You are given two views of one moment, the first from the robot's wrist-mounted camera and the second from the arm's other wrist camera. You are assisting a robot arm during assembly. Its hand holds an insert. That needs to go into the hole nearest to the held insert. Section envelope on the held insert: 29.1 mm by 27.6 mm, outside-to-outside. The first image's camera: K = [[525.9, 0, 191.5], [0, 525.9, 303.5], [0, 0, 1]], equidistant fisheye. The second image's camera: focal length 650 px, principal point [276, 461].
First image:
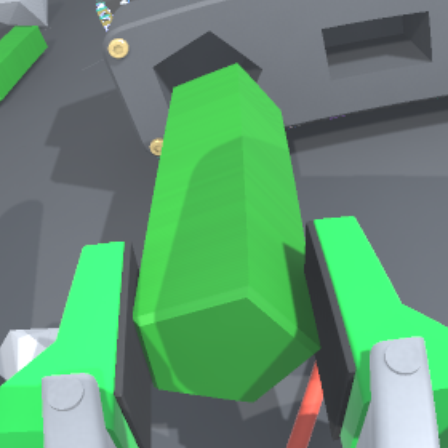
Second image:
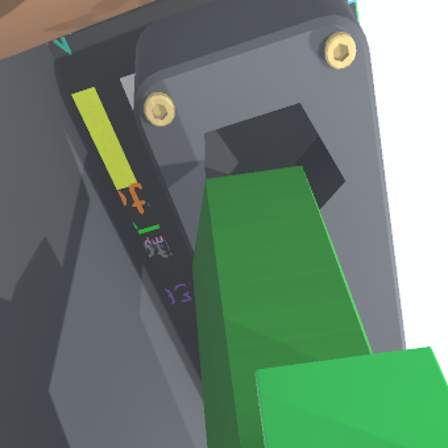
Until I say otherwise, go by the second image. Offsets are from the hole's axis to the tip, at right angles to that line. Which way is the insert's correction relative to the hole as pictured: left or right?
Right
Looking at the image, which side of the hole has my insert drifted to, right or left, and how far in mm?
Left, 4 mm
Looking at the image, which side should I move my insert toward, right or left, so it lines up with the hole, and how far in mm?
Right, 4 mm
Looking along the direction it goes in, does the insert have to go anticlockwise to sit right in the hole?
Yes
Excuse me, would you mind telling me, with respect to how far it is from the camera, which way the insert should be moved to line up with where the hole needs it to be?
Nearer the camera
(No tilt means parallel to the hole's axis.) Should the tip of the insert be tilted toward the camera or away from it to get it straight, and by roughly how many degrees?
Toward the camera, 4°
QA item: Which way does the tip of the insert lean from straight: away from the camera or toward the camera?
The tip leans 4° away from the camera.
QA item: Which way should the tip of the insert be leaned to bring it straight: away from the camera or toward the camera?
The tip should be leaned 4° toward the camera.
